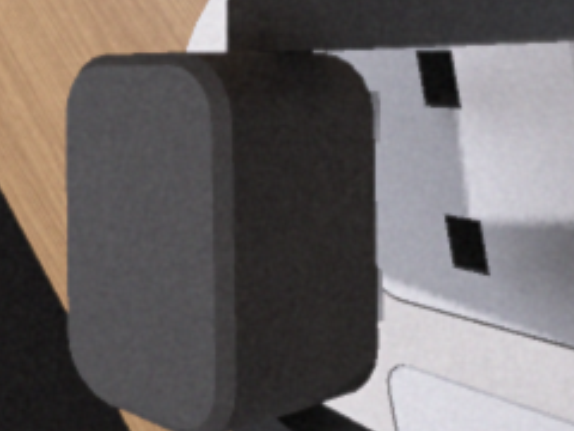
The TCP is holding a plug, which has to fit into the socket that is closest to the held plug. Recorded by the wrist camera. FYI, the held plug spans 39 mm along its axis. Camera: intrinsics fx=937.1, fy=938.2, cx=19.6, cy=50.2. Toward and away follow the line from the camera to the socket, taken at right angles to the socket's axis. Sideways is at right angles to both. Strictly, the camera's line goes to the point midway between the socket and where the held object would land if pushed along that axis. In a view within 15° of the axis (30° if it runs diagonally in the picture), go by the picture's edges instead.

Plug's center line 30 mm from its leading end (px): (198, 227)
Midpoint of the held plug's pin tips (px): (370, 203)
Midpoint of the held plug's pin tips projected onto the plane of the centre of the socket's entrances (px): (423, 176)
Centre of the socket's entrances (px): (452, 162)
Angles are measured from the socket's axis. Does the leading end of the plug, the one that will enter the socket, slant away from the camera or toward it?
away
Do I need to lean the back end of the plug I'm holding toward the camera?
No.
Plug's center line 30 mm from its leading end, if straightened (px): (190, 295)
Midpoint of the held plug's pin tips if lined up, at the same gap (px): (398, 190)
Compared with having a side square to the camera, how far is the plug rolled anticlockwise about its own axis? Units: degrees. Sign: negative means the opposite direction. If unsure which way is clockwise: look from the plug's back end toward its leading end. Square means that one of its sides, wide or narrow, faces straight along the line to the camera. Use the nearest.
-13
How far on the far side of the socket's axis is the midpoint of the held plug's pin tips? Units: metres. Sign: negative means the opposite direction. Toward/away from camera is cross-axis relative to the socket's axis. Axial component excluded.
0.005
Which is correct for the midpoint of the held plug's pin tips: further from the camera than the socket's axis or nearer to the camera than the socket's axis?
Further
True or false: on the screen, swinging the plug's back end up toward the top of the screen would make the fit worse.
True
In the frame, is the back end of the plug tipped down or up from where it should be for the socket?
up
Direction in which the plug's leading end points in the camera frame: [0.83, 0.00, 0.56]
